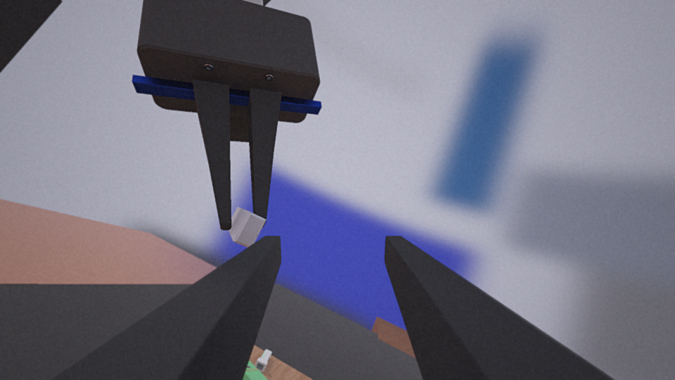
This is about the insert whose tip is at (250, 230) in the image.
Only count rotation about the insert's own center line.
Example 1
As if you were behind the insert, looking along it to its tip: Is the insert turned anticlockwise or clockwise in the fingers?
anticlockwise
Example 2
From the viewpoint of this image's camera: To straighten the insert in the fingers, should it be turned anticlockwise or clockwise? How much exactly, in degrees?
anticlockwise, 28°
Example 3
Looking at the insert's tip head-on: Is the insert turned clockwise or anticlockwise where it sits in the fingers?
clockwise
